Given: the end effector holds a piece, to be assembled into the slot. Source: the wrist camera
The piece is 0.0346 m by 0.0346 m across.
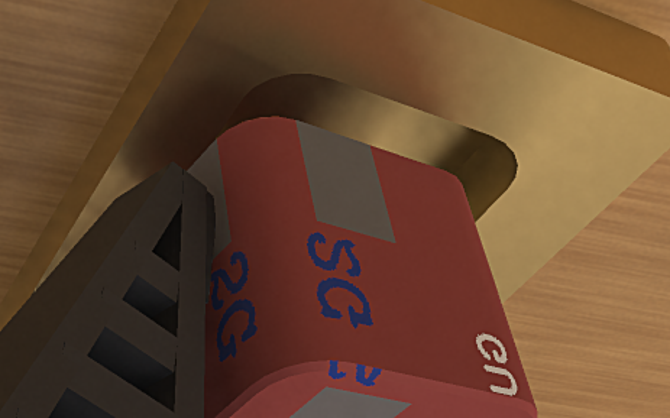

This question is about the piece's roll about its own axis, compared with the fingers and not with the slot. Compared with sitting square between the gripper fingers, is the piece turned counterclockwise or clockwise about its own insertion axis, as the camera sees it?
Counterclockwise
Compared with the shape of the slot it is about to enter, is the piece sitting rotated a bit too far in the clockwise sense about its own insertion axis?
Yes
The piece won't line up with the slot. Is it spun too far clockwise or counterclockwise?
It's spun 8° too far clockwise.
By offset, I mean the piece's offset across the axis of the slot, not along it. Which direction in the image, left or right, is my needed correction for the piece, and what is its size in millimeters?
Right, 6.4 mm
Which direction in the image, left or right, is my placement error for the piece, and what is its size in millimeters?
Left, 6.4 mm
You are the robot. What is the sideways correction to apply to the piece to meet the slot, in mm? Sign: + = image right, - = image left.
+6.4 mm
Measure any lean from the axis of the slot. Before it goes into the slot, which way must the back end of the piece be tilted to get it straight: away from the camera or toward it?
The back end must be tilted 3° toward the camera.
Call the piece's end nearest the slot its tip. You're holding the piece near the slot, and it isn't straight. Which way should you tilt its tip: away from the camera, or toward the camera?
away
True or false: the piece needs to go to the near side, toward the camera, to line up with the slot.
False
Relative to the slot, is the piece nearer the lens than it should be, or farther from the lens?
Nearer
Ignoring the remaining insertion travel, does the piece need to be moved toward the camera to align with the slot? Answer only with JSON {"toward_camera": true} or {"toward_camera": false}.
{"toward_camera": false}
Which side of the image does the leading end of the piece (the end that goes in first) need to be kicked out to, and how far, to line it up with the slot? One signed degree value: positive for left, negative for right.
-9°
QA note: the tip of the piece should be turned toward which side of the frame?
Right
